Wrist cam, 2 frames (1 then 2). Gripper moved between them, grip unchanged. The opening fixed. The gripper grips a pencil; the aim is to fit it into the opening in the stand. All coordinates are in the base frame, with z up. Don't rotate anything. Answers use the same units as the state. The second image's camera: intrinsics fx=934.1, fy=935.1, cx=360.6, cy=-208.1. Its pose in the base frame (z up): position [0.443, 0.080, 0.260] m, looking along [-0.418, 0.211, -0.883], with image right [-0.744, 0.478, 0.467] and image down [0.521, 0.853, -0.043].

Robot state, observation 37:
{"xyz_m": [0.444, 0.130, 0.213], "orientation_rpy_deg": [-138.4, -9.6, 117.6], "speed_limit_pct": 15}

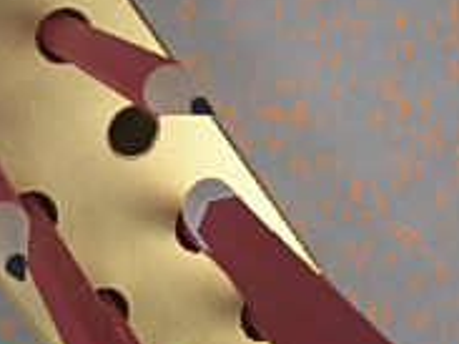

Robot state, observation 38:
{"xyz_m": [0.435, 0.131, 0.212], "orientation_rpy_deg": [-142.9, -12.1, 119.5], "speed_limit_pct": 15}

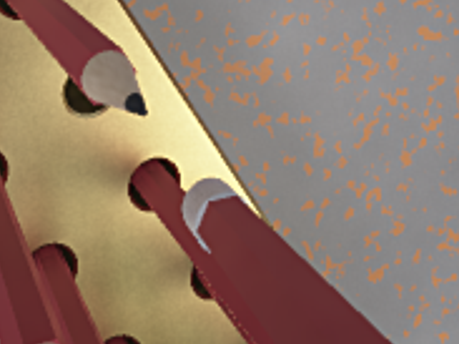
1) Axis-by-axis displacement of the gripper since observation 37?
[-0.009, 0.001, -0.001]
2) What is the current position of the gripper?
[0.435, 0.131, 0.212]
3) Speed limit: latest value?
15%
